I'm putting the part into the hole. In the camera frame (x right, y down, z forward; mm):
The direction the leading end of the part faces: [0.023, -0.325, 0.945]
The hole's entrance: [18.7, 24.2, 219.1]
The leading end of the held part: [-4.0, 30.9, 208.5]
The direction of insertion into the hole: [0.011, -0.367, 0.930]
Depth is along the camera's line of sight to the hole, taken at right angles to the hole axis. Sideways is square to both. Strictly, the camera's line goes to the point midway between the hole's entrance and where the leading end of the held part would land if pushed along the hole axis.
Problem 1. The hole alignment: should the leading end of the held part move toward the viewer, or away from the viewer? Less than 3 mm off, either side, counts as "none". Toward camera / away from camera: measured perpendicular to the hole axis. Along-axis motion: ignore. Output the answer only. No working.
none
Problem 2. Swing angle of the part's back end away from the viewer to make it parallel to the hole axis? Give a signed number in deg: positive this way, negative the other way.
3
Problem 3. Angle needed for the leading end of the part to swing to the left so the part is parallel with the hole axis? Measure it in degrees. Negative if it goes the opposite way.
1
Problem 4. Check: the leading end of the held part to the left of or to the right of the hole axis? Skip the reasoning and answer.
Left
